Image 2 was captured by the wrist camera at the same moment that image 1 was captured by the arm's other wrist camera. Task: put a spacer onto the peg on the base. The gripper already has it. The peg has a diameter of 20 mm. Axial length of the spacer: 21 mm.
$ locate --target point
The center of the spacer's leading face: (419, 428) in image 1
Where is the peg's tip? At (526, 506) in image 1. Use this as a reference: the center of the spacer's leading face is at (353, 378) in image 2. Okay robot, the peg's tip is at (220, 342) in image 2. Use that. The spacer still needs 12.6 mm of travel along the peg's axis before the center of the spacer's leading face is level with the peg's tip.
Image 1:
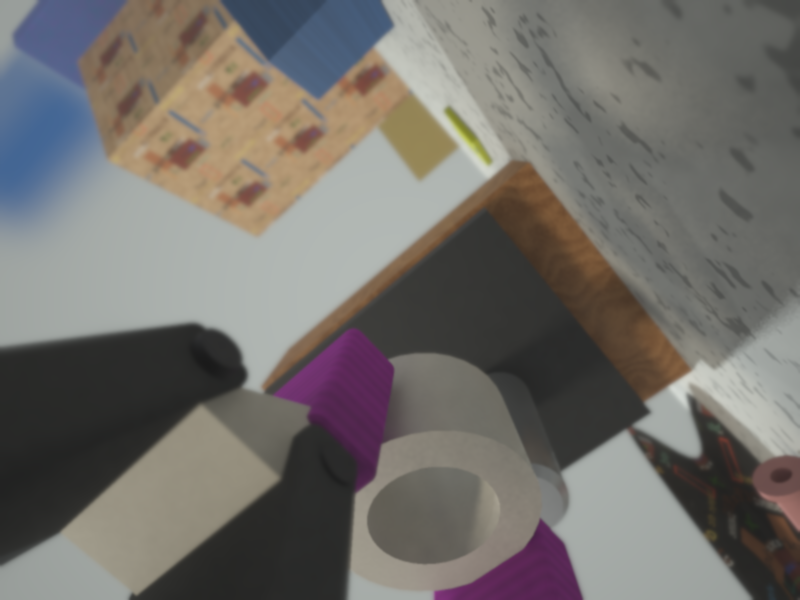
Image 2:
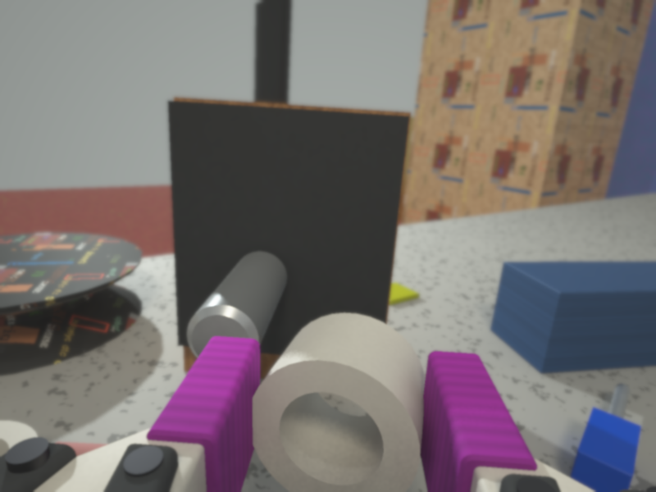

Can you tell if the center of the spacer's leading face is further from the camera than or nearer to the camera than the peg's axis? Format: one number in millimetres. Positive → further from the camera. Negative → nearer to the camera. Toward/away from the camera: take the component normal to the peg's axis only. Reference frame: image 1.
-30
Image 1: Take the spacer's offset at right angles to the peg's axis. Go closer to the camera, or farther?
Farther.
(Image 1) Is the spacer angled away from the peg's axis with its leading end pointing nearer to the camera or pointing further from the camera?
nearer
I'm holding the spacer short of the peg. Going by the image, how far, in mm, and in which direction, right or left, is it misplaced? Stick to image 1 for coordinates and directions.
20 mm, left
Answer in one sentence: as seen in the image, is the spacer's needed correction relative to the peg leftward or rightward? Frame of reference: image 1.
Its needed correction is rightward.
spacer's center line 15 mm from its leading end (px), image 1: (428, 487)
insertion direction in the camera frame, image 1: [0.06, -0.28, 0.96]
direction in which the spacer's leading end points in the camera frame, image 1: [-0.07, -0.42, 0.90]
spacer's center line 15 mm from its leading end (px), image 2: (337, 419)
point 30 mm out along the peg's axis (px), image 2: (174, 416)
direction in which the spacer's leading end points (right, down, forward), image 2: [0.27, -0.26, 0.93]
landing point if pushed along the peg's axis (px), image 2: (353, 350)
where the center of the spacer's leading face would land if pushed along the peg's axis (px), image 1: (420, 397)
